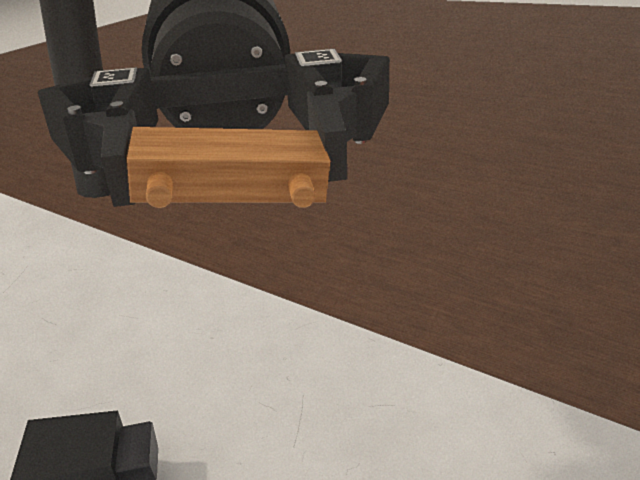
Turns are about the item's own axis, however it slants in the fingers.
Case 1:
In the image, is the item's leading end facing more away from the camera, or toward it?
toward

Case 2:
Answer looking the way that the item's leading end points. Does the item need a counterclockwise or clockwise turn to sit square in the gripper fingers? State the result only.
clockwise
